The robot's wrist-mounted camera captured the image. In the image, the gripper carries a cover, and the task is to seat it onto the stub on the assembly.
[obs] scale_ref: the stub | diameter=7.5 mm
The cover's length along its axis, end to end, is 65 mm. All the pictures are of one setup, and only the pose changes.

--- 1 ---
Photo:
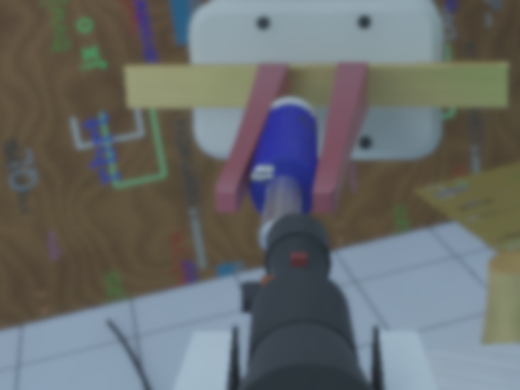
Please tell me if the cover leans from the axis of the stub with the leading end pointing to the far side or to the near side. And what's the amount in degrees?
2° to the far side

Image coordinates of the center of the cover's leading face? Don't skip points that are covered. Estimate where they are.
[296, 242]

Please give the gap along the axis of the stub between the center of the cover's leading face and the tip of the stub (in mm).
1

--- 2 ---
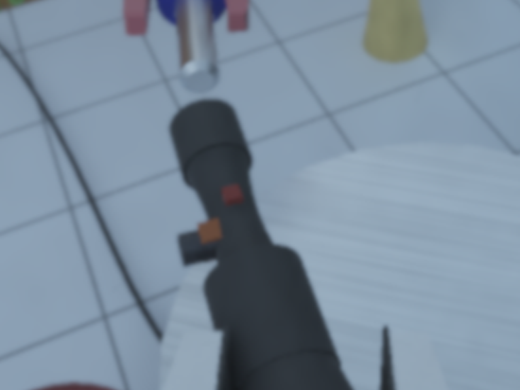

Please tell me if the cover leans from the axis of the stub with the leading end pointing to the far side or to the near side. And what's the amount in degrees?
8° to the near side

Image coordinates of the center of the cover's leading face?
[202, 122]

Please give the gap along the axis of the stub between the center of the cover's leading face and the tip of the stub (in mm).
15

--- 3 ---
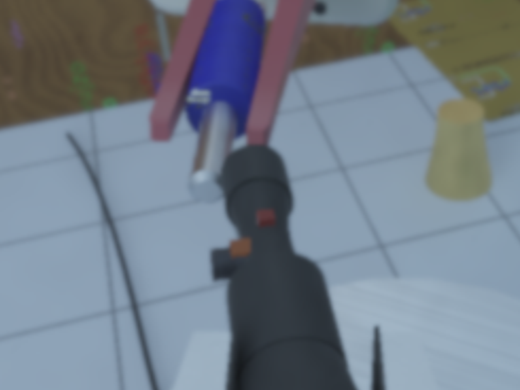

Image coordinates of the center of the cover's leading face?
[253, 170]

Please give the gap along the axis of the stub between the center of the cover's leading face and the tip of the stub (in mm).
5

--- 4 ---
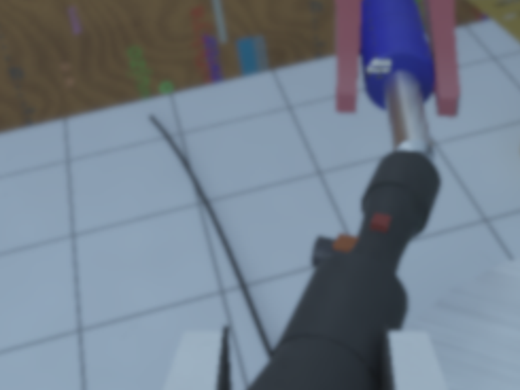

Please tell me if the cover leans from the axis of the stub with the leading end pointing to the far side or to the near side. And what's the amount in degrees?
5° to the far side

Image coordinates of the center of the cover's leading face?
[408, 177]

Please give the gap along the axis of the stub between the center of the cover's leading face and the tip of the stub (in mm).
5

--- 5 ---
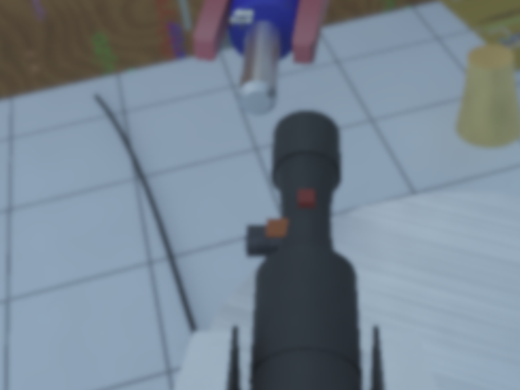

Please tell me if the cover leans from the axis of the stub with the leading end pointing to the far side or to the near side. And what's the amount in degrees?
9° to the near side

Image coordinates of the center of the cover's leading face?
[306, 134]

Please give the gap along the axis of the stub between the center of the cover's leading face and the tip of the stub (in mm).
12

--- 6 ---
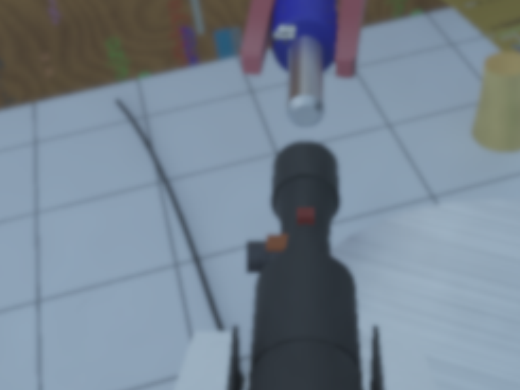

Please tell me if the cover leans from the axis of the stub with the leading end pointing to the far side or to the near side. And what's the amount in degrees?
0°

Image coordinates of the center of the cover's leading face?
[305, 167]

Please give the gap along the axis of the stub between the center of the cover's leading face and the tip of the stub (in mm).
18

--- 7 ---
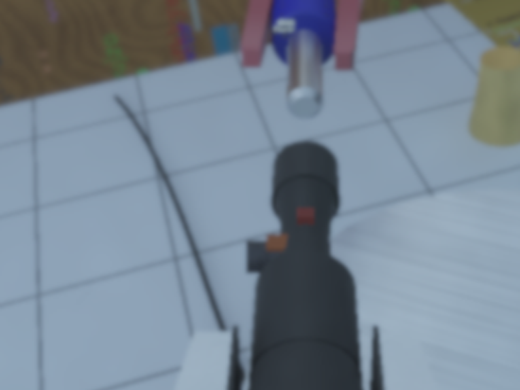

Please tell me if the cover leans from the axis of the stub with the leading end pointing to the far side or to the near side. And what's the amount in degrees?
0°

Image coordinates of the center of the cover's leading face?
[305, 167]

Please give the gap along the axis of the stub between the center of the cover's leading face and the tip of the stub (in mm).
22

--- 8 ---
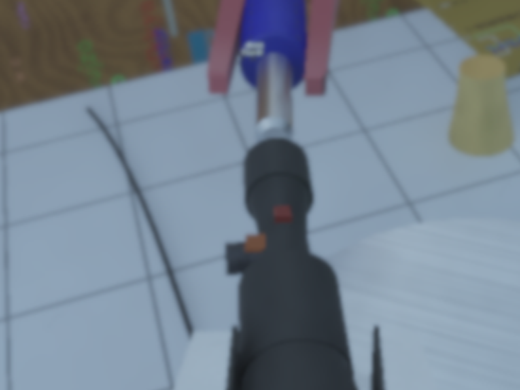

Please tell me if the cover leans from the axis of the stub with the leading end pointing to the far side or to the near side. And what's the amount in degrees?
1° to the near side

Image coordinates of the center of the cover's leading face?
[275, 164]

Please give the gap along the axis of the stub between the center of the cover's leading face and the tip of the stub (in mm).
11
